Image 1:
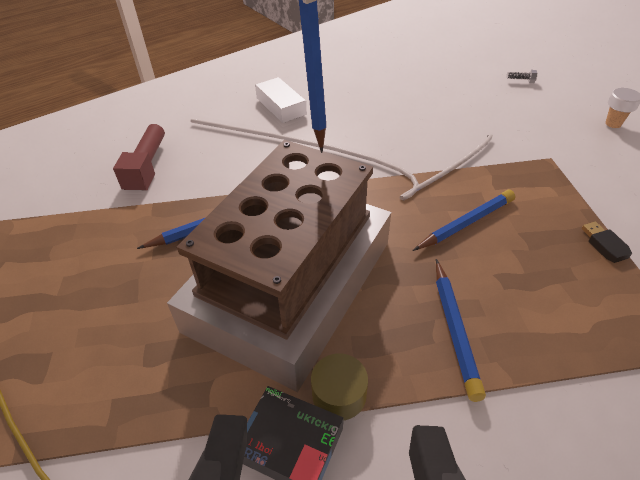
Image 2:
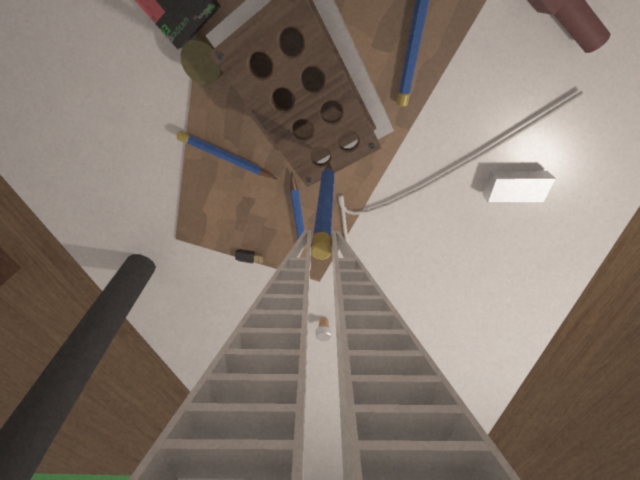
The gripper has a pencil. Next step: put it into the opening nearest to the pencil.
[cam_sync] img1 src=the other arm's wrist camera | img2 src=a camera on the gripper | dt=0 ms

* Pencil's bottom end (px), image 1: (321, 152)
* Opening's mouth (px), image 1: (328, 171)
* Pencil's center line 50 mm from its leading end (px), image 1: (315, 84)
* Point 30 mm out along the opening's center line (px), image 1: (327, 133)
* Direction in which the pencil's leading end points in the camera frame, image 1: [0.07, 0.65, 0.76]
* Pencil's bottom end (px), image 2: (329, 163)
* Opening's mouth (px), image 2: (319, 157)
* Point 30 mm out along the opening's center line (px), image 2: (318, 175)
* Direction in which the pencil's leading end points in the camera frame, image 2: [0.06, -0.59, 0.80]
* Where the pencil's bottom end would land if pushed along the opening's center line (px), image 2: (329, 157)
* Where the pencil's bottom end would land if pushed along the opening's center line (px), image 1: (322, 165)
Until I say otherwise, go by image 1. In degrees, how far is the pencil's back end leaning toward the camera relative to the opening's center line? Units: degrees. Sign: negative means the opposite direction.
3
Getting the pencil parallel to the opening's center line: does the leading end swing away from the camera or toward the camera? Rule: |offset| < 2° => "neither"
Toward
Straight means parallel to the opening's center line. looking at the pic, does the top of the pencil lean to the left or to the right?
left
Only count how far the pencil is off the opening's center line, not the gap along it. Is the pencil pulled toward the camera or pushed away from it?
pushed
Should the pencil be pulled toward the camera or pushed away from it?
pulled
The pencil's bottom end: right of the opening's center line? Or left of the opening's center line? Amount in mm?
Left, 4.1 mm
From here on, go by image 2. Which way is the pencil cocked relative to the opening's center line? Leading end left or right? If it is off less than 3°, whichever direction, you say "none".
none
